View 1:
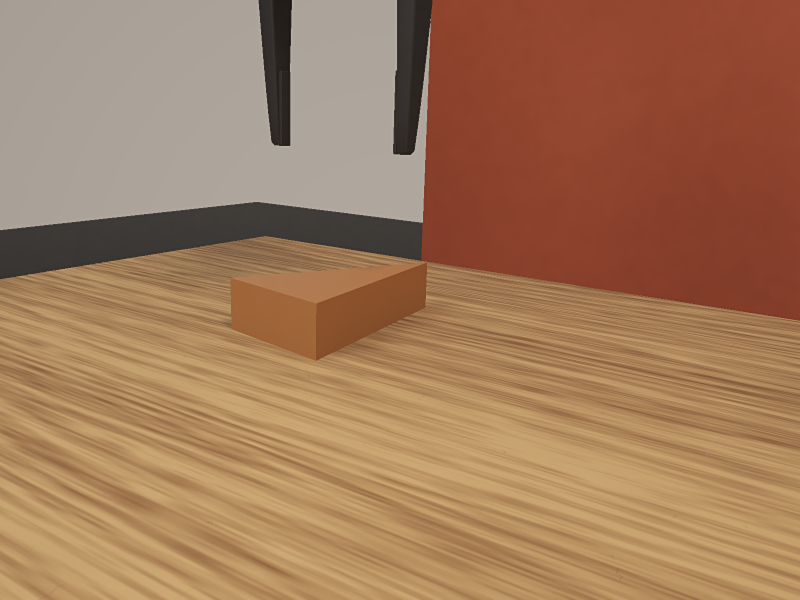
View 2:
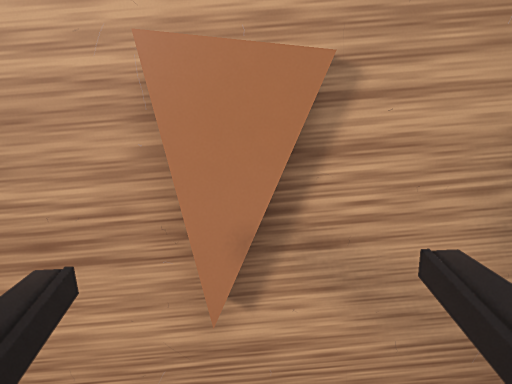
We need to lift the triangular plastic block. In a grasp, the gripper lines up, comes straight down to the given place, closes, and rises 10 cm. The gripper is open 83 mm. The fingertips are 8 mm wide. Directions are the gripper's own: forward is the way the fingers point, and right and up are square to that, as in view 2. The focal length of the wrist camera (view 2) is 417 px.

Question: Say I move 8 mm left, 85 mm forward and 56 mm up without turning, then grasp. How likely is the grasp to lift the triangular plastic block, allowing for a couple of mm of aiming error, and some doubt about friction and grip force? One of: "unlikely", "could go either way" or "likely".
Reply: could go either way

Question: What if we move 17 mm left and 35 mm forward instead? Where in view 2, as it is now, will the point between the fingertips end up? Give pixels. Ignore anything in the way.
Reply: (195, 219)

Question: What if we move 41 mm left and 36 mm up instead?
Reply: (50, 129)

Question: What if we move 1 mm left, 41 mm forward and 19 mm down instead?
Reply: (245, 261)
